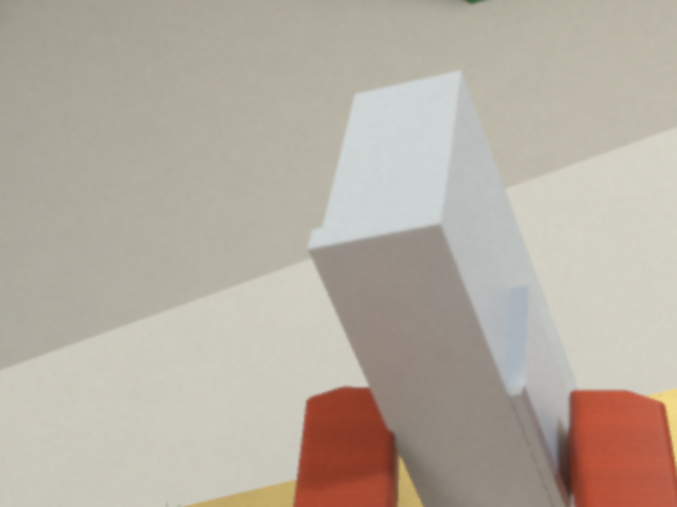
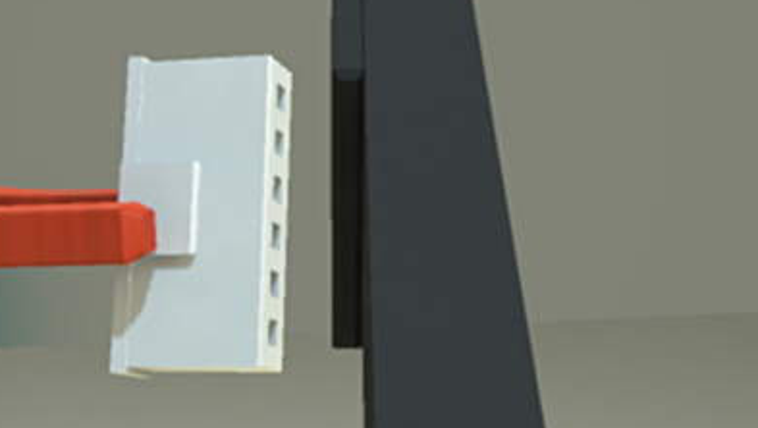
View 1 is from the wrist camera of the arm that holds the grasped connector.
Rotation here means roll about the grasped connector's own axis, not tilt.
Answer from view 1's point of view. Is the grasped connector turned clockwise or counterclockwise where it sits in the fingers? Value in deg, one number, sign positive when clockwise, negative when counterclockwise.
-17

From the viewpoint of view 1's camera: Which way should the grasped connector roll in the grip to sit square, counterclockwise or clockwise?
Clockwise

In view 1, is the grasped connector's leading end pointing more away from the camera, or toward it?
Away
